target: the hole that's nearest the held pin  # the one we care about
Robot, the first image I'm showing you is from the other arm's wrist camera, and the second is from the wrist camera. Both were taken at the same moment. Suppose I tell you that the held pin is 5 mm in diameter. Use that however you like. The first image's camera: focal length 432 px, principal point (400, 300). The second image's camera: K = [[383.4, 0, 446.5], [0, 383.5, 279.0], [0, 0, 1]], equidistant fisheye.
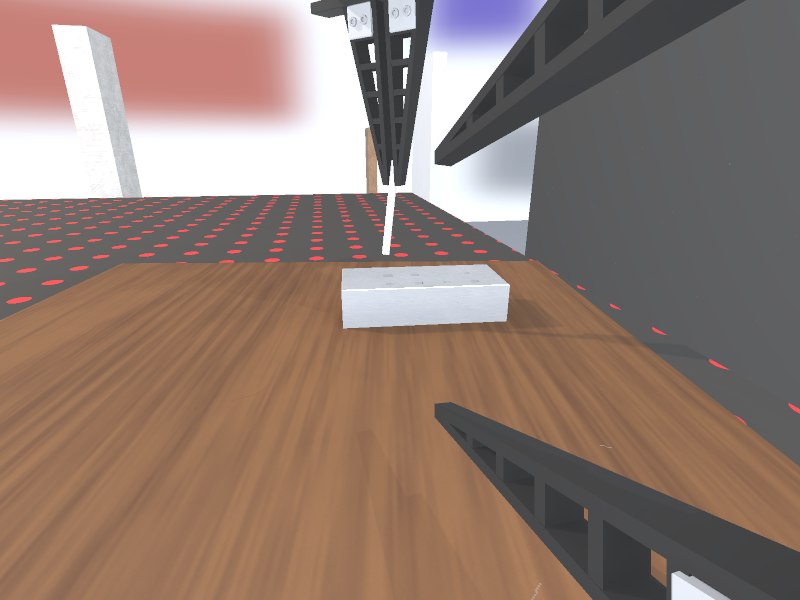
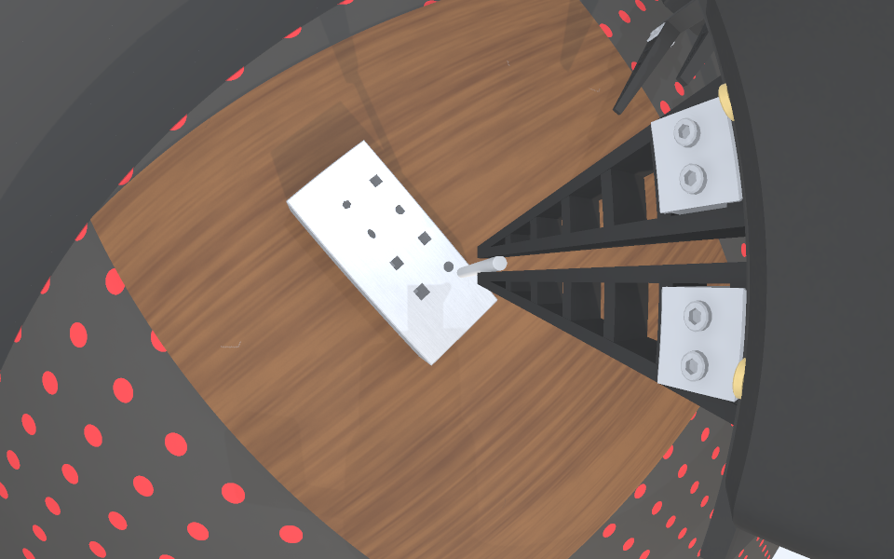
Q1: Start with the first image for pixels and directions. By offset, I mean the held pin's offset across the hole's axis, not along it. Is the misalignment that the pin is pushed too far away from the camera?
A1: Yes

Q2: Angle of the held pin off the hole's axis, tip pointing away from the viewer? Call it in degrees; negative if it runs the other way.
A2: -6

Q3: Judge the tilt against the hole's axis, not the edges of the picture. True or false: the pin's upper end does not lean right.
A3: false

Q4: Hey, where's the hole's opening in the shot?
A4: (390, 283)

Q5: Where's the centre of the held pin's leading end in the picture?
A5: (385, 254)

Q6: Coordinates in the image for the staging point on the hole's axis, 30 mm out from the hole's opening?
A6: (390, 240)

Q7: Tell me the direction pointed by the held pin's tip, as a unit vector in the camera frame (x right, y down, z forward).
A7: [-0.11, 0.96, 0.24]

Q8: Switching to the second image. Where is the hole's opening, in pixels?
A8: (448, 266)

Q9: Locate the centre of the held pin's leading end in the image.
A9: (461, 272)

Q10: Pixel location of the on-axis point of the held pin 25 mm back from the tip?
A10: (474, 269)

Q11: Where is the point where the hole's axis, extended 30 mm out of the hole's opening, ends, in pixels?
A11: (469, 264)

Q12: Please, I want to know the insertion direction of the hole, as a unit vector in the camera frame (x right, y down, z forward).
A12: [-0.31, 0.01, 0.95]

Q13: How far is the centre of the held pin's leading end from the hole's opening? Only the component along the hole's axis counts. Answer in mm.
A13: 20.4 mm

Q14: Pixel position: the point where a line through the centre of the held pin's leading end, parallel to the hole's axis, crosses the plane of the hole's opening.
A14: (448, 273)

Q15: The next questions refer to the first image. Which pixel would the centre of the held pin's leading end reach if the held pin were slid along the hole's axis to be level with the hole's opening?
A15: (385, 283)

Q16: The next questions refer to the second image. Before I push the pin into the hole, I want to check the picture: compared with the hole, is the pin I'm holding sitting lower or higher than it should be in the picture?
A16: lower
